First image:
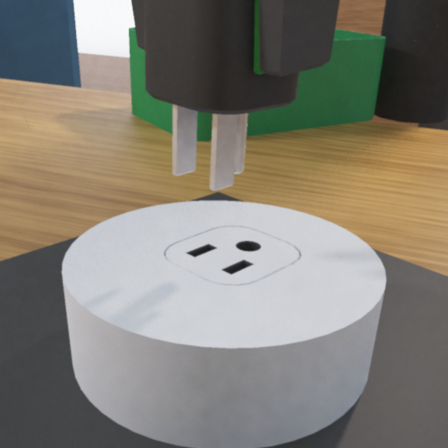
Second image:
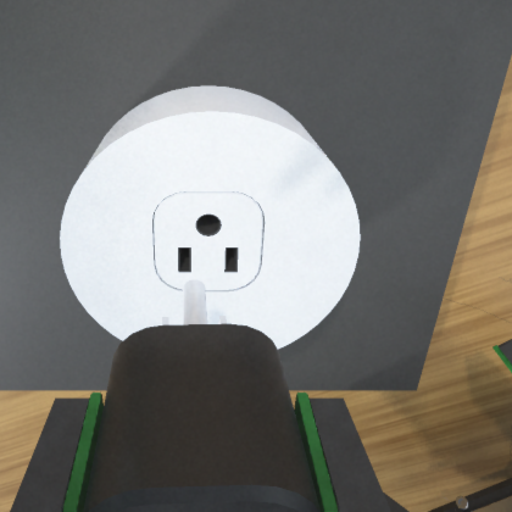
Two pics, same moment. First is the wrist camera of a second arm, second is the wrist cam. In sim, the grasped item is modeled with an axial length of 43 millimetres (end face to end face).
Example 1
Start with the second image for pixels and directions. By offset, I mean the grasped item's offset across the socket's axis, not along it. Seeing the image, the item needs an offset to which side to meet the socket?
The right
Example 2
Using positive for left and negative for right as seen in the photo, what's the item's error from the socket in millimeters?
+4 mm
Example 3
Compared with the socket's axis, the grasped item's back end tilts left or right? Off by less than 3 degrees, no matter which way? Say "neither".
neither
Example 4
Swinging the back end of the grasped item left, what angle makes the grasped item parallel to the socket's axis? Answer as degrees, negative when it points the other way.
+1.4
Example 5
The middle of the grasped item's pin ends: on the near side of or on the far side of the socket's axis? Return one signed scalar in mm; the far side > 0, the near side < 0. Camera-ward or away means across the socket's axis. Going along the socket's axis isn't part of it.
+3
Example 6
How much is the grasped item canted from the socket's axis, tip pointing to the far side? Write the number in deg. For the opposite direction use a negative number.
+0.2
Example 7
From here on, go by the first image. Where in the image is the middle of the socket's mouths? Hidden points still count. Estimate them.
(233, 252)
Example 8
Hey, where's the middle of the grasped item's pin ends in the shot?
(217, 176)
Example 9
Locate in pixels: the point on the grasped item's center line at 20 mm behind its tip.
(221, 90)
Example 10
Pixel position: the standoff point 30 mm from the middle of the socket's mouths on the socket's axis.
(238, 136)
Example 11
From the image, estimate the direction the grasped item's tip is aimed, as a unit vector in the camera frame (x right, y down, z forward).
[-0.06, 0.86, 0.50]
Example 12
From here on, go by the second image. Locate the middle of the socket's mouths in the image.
(208, 244)
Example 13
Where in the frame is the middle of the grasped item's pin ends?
(194, 308)
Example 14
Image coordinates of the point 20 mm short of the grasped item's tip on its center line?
(196, 392)
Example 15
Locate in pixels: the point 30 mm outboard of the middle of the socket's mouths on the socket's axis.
(212, 334)
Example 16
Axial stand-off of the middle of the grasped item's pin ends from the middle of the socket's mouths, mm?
20 mm
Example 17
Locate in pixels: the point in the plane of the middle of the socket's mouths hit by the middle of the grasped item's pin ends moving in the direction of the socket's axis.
(194, 252)
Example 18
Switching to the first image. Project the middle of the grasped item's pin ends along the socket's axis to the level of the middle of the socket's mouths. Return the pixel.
(215, 251)
